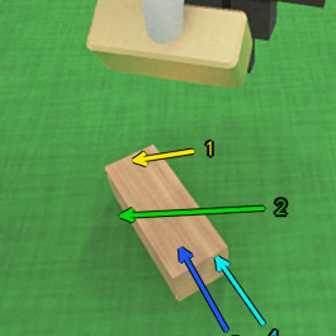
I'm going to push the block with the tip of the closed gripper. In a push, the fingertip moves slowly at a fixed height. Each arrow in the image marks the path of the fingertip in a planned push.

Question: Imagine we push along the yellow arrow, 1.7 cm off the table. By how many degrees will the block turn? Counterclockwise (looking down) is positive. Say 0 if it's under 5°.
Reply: 19

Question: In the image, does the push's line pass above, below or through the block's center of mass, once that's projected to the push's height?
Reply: Above it

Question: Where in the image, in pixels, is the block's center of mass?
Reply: (165, 217)

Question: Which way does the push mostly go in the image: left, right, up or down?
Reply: left

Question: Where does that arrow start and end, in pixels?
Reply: From (192, 151) to (134, 160)
